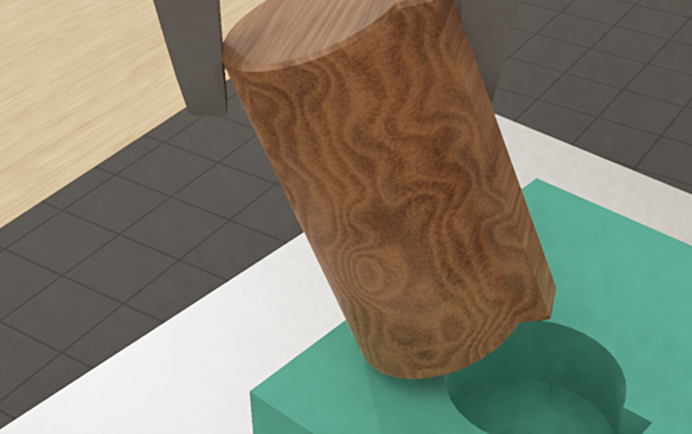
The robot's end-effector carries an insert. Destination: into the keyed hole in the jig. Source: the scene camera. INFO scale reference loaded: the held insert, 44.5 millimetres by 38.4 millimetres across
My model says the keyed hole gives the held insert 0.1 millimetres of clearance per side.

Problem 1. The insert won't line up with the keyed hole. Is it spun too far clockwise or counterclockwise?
It's spun 26° too far counterclockwise.

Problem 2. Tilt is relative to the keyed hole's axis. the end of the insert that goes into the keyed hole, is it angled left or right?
right

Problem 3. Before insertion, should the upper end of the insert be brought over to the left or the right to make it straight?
right

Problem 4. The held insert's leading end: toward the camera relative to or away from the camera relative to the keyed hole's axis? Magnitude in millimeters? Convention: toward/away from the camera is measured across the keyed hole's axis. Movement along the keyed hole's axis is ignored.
away, 9.7 mm

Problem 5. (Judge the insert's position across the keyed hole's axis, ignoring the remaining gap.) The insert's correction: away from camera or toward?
Toward the camera.

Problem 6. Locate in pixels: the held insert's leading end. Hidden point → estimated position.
(442, 318)

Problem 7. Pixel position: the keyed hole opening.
(534, 379)

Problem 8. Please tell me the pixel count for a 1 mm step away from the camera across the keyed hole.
3.3

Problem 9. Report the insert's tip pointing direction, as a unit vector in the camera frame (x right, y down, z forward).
[0.34, 0.81, 0.48]

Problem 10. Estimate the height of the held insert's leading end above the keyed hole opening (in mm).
6.4 mm

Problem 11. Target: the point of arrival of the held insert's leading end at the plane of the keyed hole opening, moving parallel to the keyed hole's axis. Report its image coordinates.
(442, 340)

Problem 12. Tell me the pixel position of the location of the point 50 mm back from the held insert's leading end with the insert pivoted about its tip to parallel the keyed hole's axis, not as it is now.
(449, 121)

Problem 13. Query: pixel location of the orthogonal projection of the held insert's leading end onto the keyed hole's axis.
(537, 356)
